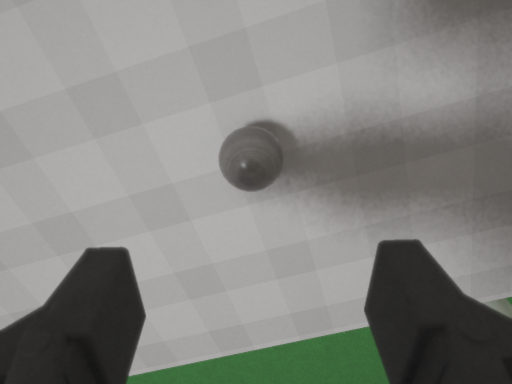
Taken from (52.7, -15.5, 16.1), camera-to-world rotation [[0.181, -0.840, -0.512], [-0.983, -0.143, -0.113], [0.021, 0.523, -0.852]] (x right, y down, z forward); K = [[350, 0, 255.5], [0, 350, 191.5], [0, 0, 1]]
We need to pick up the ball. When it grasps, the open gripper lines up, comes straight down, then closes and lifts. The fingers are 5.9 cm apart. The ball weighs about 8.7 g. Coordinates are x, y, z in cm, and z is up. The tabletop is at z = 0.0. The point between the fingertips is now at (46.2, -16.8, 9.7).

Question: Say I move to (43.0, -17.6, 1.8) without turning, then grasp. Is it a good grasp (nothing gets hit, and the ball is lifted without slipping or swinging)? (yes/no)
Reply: no

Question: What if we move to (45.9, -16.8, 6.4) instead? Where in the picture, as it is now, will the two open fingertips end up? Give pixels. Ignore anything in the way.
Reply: (164, 219) and (337, 214)

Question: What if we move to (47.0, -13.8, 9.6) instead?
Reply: (6, 244) and (258, 237)

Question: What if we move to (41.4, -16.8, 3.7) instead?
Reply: (171, 262) and (296, 258)

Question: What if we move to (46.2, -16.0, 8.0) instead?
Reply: (125, 237) and (326, 232)

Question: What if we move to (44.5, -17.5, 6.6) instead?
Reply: (180, 255) and (345, 251)

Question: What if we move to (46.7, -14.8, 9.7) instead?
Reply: (52, 260) and (297, 253)

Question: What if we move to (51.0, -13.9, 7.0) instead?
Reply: (49, 45) and (292, 41)
